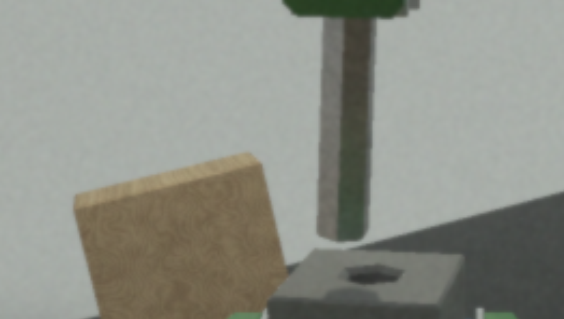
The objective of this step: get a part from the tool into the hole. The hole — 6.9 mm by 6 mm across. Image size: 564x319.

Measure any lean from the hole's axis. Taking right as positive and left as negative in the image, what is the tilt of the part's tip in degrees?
-2°
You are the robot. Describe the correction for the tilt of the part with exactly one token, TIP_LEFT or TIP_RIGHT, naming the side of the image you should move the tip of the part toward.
TIP_RIGHT
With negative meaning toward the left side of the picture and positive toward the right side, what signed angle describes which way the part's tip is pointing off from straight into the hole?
-2°
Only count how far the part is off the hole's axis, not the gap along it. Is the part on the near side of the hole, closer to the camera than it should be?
Yes
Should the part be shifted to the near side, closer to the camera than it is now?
No
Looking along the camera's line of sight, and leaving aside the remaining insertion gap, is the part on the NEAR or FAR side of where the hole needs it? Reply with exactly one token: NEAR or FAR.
NEAR
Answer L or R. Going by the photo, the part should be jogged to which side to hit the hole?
R
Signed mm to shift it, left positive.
-3 mm
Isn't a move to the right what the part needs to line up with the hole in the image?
Yes
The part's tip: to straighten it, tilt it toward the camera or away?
Toward, by 4°.
